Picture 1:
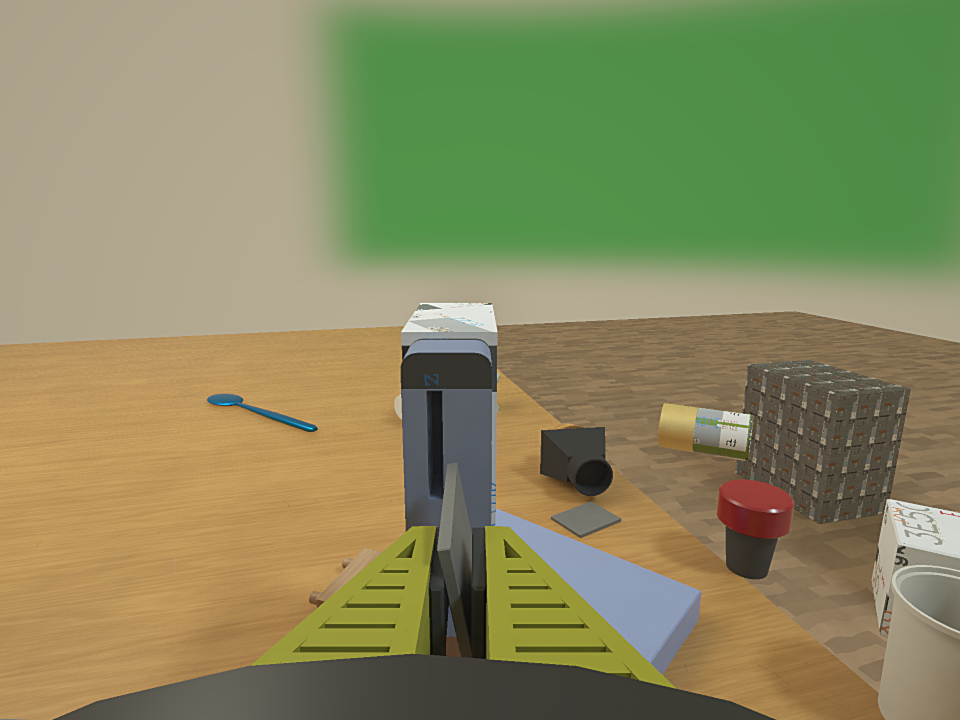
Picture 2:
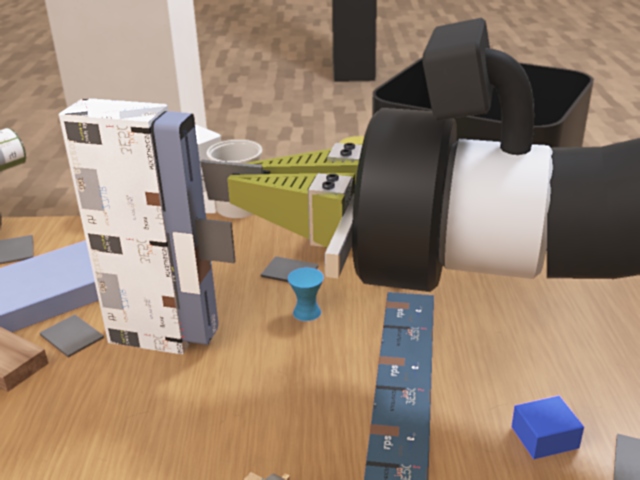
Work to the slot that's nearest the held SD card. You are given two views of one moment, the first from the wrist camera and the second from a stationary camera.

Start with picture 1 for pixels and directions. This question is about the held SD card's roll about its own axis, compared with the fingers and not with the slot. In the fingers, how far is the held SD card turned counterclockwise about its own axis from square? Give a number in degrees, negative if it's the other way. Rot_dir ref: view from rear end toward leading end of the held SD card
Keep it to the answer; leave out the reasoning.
10

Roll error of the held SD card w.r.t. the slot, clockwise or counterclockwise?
Counterclockwise

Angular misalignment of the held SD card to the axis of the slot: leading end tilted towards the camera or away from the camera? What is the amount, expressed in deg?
0 deg

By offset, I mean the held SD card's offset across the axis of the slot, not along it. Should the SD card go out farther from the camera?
No
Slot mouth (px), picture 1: [435, 446]
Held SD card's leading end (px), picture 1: [462, 514]
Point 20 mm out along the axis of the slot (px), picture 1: [427, 489]
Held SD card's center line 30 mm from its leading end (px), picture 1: [458, 607]
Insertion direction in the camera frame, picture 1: [0.00, -0.24, 0.97]
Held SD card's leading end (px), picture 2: [204, 180]
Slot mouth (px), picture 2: [189, 159]
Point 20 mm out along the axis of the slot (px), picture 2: [227, 163]
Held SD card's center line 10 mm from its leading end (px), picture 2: [223, 181]
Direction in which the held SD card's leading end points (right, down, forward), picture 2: [-0.97, -0.11, 0.22]
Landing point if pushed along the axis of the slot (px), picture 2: [196, 179]
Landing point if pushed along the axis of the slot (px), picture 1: [463, 504]

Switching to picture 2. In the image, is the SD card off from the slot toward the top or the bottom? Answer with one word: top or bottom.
bottom

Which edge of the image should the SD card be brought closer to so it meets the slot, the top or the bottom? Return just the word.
top
